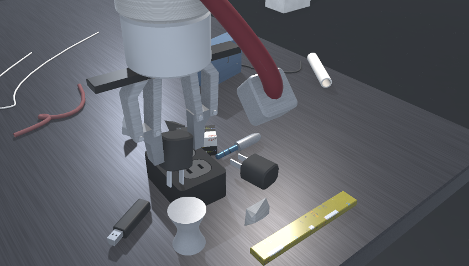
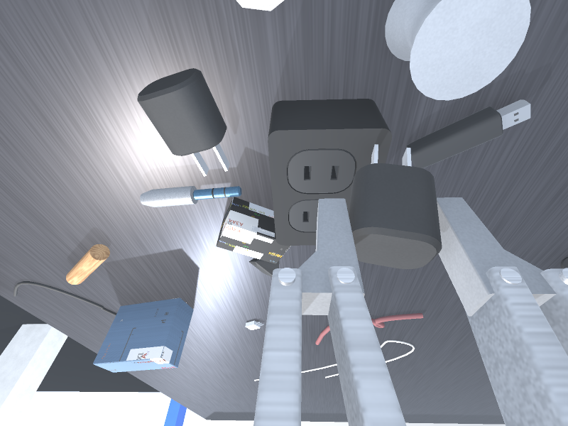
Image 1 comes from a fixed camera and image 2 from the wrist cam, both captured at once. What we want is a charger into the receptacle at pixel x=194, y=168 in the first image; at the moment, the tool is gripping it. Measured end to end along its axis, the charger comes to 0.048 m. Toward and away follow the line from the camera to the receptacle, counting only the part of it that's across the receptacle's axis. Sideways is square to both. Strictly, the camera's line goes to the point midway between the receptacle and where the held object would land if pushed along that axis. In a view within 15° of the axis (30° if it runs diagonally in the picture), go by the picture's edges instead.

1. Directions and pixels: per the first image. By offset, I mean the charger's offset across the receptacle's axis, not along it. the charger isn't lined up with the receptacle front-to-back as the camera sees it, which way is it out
forward, toward the camera
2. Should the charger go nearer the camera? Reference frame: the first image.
No
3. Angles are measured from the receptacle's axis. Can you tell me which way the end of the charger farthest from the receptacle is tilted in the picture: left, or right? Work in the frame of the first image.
Right
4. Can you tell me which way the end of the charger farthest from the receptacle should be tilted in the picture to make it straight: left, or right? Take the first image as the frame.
Left
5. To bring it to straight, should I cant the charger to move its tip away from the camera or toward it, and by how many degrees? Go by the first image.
Tip away from the camera, 15.6°
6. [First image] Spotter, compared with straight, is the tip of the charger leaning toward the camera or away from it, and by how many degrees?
Toward the camera, 15.6°
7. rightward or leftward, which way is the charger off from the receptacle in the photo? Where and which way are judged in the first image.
leftward
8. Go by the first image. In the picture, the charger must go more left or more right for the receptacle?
More right
